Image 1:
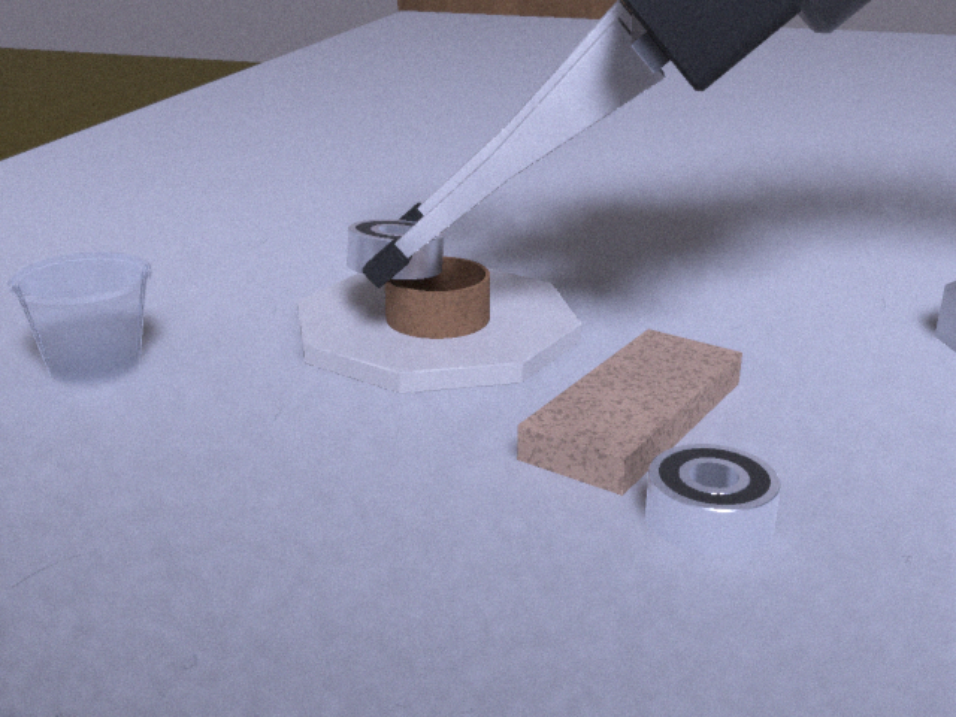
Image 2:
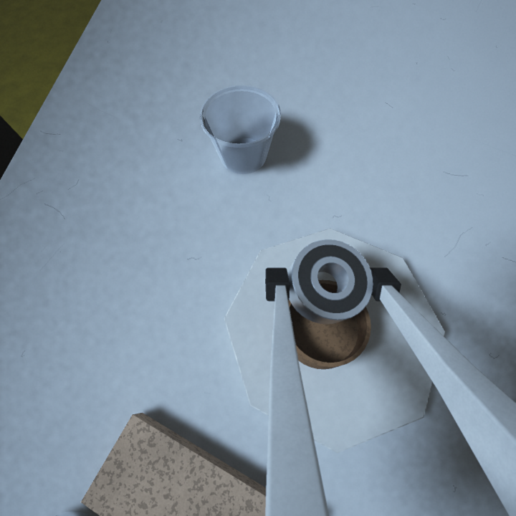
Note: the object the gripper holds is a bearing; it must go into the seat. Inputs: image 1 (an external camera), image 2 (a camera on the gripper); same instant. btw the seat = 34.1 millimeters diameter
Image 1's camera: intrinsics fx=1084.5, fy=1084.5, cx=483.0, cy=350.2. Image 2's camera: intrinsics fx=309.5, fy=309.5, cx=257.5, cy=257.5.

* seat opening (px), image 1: (437, 273)
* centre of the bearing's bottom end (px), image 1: (394, 266)
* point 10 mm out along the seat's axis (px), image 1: (437, 247)
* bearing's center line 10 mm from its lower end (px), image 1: (396, 238)
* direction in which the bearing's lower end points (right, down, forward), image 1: [-0.08, 0.94, 0.32]
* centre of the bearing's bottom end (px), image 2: (323, 285)
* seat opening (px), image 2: (326, 321)
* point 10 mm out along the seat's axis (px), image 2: (331, 316)
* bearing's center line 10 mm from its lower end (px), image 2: (330, 279)
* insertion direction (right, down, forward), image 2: [0.01, 0.39, 0.92]
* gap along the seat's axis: 2.2 mm
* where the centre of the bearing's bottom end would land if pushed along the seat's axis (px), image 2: (322, 287)
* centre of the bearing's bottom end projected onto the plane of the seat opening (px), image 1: (394, 272)
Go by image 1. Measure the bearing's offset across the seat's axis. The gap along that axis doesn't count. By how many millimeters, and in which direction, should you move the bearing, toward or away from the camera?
2.2 mm toward the camera
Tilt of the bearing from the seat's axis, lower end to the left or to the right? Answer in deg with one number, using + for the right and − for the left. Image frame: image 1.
-5
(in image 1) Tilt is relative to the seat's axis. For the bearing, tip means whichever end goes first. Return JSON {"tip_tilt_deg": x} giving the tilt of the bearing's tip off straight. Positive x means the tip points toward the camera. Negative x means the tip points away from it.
{"tip_tilt_deg": 6}
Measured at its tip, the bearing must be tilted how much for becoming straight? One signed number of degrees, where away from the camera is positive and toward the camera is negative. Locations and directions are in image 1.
+6°
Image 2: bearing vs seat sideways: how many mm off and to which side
0.7 mm, left
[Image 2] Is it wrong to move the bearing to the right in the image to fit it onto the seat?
No
